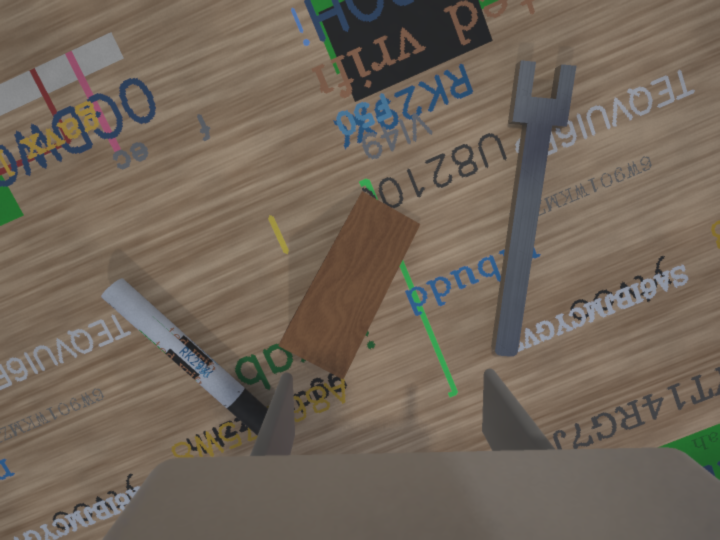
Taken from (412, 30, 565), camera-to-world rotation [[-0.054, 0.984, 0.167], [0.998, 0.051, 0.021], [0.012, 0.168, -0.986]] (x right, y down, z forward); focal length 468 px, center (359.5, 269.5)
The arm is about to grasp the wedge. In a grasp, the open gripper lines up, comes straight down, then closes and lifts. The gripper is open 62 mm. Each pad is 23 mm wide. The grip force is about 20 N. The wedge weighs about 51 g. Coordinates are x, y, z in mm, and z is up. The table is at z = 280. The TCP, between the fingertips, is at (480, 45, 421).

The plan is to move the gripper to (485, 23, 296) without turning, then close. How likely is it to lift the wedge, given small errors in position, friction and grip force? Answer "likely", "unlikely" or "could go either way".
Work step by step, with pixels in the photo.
Open fingertips: (283, 315) and (388, 313)
Their height above the table: 16 mm
Way in: clear.
The fingers overlap it by 24 mm from their tips.
Width at the pads: 53 mm
Once gripped, the pads press on it about 10° from head-on.
Weight: about 51 g
Center of mass: (341, 299), 13 mm horizontally from the middle of where it's gripped
The pads can hold that.
Answer: likely

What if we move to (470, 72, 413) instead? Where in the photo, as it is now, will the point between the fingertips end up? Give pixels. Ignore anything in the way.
(467, 370)

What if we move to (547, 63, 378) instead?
(413, 502)
